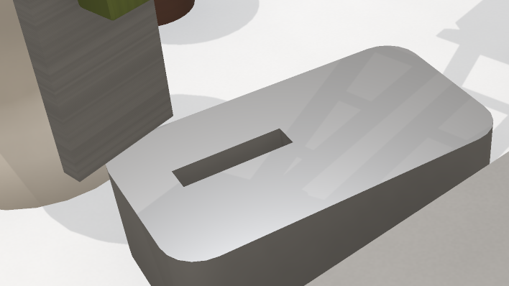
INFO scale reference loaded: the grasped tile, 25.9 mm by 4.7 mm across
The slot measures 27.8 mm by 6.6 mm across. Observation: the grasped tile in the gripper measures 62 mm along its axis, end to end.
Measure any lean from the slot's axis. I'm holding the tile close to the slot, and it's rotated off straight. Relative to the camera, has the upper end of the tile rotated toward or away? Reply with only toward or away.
toward
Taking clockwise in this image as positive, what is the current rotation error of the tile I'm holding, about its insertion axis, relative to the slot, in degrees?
-21°
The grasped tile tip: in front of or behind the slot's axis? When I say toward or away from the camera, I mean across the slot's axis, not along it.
In front
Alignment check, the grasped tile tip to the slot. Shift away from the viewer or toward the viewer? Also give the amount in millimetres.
Away, 6 mm
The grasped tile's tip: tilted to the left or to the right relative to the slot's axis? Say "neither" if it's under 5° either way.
neither
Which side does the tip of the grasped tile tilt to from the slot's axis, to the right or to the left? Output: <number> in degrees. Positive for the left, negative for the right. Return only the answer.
2
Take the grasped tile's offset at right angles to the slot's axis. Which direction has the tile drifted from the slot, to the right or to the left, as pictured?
It has drifted to the left.
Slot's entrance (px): (233, 156)
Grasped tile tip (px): (120, 143)
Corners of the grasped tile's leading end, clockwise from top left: (64, 173), (158, 108), (173, 116), (79, 182)
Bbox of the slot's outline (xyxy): [171, 128, 293, 187]
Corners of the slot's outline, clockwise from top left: (171, 171), (279, 128), (293, 142), (183, 187)
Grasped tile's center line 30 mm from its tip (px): (93, 22)
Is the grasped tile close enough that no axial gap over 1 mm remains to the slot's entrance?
No
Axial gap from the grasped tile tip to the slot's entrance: 14 mm
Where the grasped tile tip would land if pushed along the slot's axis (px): (134, 194)
